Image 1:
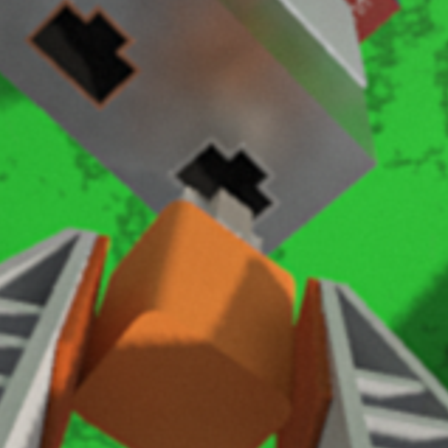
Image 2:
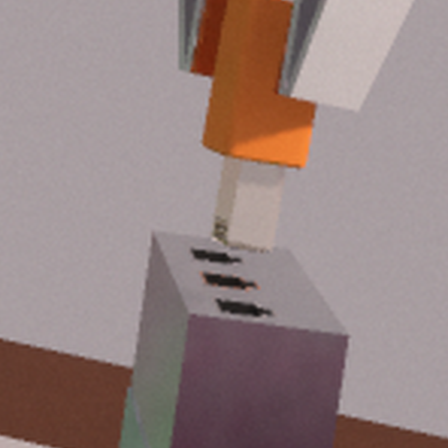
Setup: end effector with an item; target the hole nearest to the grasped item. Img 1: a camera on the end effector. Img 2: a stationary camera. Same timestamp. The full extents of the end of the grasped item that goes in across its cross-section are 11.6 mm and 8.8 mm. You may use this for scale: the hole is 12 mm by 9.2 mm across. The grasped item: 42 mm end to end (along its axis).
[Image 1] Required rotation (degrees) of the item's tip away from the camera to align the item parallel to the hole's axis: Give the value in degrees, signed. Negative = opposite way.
-4
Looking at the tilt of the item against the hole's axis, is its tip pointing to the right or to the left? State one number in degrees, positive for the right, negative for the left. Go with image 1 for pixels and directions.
1
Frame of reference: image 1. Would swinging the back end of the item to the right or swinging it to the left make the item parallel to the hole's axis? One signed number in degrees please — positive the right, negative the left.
1
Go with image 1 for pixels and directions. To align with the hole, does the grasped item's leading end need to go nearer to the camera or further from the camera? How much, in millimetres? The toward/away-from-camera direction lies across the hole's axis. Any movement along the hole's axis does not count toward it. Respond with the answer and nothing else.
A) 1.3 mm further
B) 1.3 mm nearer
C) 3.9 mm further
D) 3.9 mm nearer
B
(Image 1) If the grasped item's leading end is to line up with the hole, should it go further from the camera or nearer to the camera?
Nearer
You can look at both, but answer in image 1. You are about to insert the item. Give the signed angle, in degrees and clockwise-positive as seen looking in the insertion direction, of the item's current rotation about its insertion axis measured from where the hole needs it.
-8°
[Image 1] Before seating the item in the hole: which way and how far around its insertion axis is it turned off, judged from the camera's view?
counterclockwise 8°
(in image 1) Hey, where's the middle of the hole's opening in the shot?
[224, 189]
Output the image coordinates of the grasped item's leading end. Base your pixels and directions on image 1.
[210, 231]
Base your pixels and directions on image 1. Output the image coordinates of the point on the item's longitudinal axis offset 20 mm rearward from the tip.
[198, 301]
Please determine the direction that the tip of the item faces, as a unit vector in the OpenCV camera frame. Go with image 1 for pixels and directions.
[0.03, -0.44, 0.90]
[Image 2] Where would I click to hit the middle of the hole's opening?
[238, 308]
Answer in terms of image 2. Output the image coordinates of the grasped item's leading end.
[236, 245]
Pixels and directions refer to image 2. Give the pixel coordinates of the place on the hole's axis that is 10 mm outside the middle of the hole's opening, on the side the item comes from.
[246, 250]
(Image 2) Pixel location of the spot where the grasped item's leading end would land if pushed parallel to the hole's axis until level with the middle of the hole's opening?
[228, 306]
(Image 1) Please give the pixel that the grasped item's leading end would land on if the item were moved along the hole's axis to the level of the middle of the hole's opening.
[214, 196]
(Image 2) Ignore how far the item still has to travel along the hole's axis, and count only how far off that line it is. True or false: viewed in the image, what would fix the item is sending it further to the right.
True
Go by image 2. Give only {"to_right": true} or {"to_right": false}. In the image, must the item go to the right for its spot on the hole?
{"to_right": true}
